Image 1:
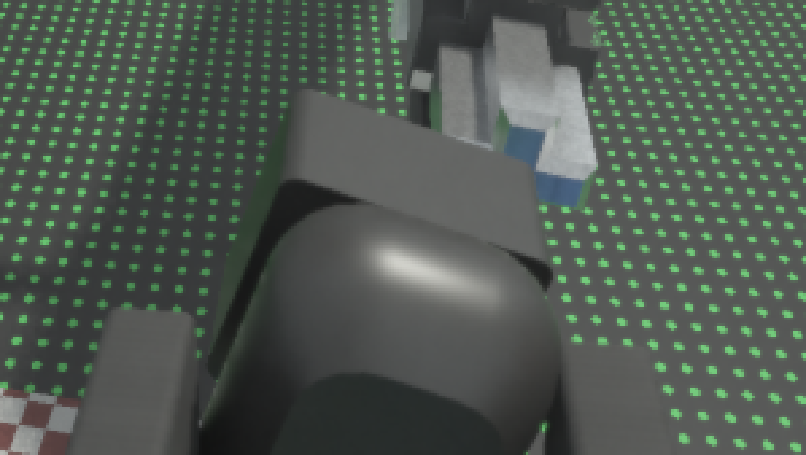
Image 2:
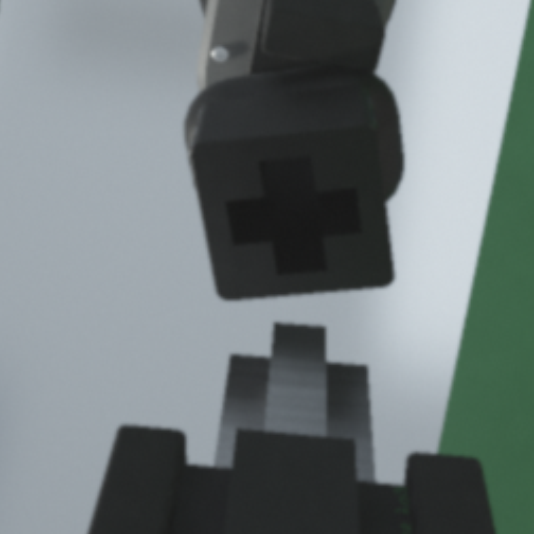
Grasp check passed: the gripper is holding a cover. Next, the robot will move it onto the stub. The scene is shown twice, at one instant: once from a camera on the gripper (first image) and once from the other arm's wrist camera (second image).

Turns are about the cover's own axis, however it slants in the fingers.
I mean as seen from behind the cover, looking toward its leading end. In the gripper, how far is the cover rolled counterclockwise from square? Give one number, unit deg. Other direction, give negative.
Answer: -19

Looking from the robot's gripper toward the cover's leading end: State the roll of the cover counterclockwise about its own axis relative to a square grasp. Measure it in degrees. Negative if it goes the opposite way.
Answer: -19

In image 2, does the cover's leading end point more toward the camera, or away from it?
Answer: Toward

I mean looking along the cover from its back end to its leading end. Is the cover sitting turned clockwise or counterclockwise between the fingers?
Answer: Clockwise
